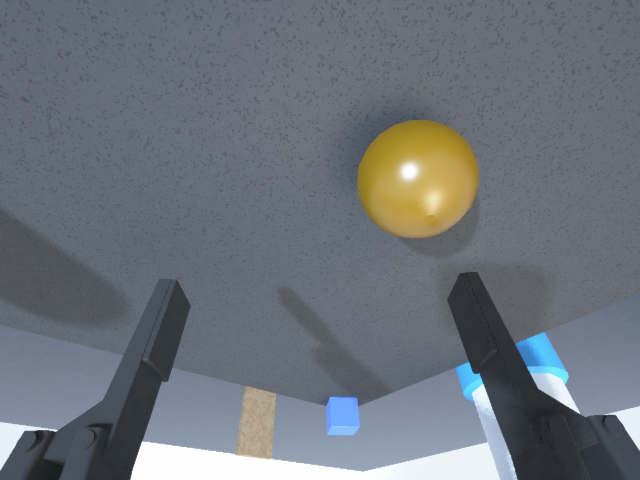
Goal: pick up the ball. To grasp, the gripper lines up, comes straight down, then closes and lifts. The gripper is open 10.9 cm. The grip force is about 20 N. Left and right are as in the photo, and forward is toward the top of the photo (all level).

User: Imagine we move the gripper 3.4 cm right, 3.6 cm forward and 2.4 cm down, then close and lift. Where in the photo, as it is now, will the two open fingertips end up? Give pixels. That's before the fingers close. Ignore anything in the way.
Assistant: [262, 184] and [547, 179]

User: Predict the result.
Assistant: It's held firmly, and lifts cleanly.
